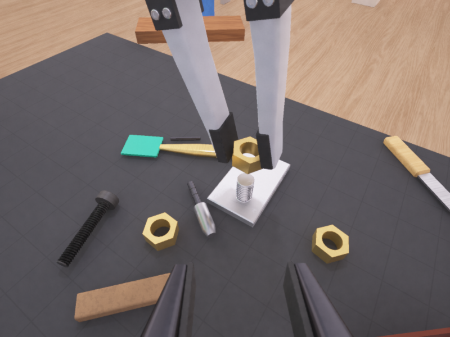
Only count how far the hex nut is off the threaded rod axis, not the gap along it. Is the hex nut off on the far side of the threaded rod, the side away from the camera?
Yes
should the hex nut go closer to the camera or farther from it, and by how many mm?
closer to the camera, 4.7 mm
